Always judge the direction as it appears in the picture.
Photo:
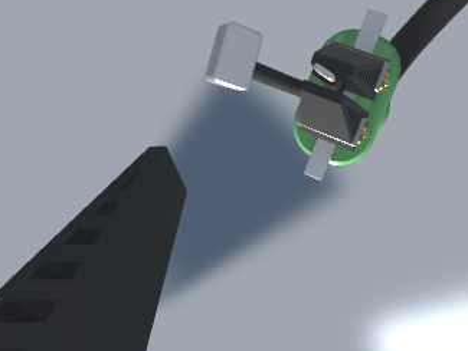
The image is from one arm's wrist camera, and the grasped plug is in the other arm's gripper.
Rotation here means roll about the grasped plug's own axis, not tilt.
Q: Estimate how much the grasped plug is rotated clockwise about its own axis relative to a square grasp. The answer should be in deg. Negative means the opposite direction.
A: 14.0
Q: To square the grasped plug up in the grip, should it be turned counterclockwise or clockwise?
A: counterclockwise
